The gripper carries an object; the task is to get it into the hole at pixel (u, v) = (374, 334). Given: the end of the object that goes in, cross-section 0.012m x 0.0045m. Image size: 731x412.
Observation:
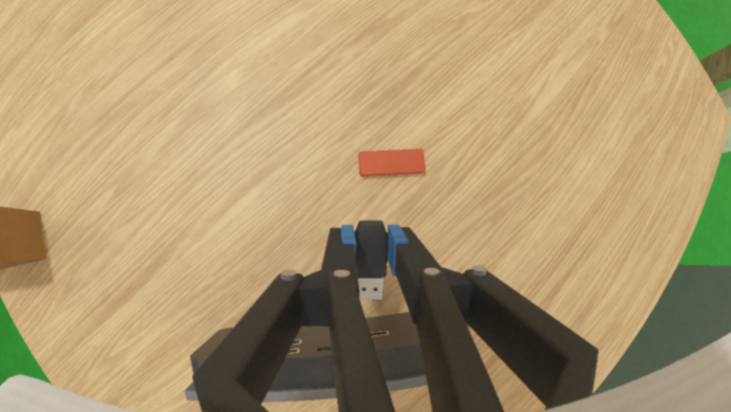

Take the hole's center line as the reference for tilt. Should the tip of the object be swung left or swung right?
It should be swung right.
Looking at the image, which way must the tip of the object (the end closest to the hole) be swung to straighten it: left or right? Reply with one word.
right
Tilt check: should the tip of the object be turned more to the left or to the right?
right
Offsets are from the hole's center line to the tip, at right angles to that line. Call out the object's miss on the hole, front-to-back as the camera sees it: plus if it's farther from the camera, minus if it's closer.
-11.3 mm
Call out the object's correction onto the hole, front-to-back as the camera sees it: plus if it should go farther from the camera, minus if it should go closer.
+11.3 mm
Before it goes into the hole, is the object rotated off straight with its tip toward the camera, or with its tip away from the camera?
It's rotated with its tip away from the camera.
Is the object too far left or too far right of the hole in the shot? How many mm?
Left, 1.0 mm
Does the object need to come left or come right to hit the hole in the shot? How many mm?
Right, 1.0 mm
